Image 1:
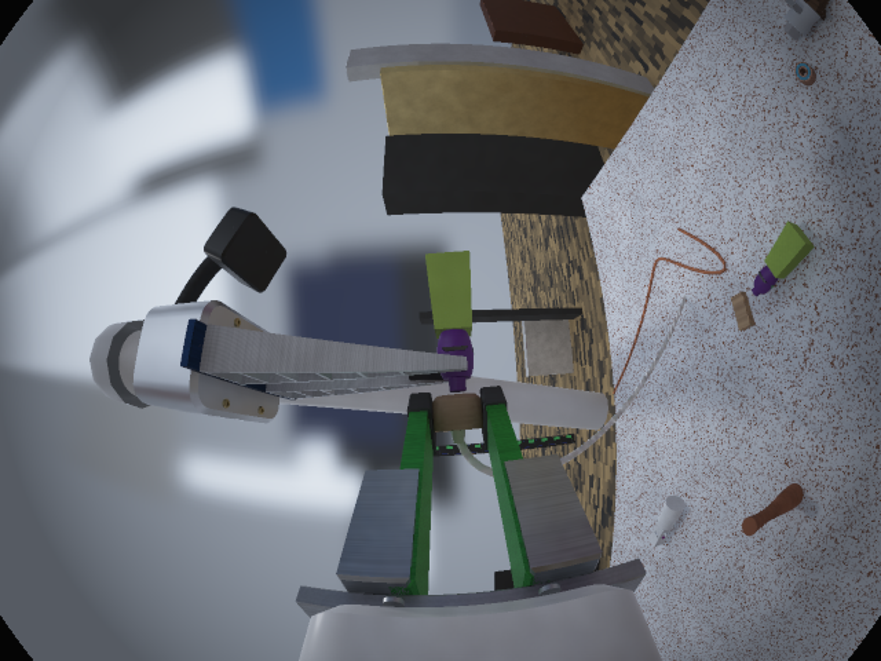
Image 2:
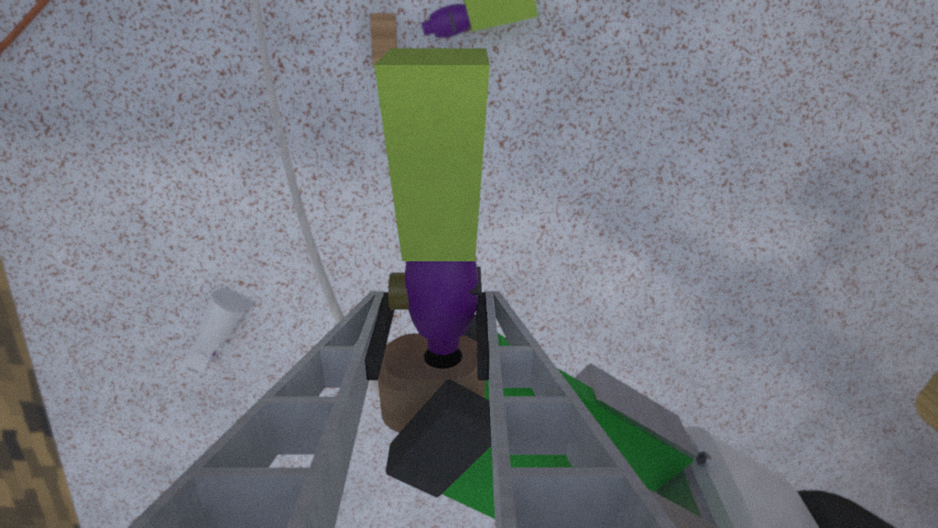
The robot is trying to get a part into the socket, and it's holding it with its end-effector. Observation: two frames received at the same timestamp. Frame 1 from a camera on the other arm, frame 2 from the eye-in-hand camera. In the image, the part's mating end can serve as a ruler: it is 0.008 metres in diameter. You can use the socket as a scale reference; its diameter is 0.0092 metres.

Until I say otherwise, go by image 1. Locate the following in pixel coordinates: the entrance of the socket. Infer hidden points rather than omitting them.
(455, 396)
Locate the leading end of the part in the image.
(458, 391)
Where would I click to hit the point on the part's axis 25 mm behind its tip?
(454, 340)
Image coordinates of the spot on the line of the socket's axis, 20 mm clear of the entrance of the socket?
(451, 354)
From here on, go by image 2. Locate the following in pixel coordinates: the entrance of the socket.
(443, 356)
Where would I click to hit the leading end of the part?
(443, 345)
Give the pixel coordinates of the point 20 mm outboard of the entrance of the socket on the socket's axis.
(441, 288)
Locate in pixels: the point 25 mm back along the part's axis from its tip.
(440, 257)
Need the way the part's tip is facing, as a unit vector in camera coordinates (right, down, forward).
[0.00, 0.88, 0.48]
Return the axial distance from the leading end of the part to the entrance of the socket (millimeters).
2.2 mm
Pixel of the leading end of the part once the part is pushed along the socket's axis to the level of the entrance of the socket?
(443, 352)
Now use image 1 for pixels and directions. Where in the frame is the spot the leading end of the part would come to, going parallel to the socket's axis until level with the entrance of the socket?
(458, 396)
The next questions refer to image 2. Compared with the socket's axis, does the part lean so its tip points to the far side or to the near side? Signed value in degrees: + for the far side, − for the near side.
-1
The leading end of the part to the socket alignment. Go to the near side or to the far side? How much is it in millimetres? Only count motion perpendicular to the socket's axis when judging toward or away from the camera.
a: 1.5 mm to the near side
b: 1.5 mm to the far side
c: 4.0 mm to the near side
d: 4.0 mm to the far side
a
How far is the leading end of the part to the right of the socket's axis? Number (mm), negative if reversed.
0.1
